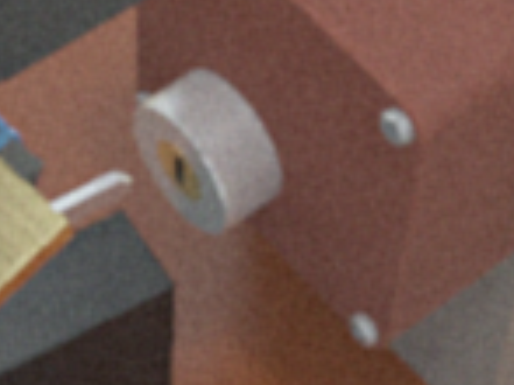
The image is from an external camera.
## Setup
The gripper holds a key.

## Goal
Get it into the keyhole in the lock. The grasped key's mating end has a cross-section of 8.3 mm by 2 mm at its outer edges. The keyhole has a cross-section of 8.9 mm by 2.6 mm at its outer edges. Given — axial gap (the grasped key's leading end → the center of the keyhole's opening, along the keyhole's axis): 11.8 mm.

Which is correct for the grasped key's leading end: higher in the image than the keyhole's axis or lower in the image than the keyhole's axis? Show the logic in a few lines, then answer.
Leading end at (128, 182), keyhole at (179, 170)
Gap along the axis ≈ 11.8 mm
Pushed straight in, it lands at (175, 151)
Its miss has a component of 17.8 px toward the top of the picture
Scale that way ≈ 5.11 px/mm
Offset = 17.8 / 5.11 = 3.5 mm
Answer: Higher
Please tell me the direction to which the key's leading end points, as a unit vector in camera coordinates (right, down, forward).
[0.81, -0.43, 0.40]
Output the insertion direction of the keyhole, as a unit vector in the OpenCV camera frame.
[0.78, -0.52, 0.35]
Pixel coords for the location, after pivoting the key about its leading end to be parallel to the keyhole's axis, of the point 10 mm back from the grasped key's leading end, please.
(87, 209)
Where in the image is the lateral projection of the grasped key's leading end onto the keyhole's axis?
(131, 201)
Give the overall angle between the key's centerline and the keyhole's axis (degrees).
7
